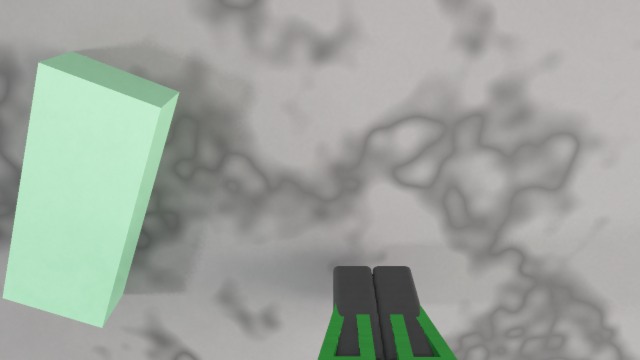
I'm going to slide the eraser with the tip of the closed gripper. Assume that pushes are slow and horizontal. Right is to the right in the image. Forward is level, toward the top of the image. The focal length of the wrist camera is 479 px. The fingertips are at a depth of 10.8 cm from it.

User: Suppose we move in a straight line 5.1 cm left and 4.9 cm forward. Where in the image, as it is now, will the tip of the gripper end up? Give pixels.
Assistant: (104, 78)

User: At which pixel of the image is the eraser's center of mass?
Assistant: (87, 198)

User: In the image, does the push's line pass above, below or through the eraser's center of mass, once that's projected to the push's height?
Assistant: Above it

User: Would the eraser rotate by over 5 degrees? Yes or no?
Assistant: Yes
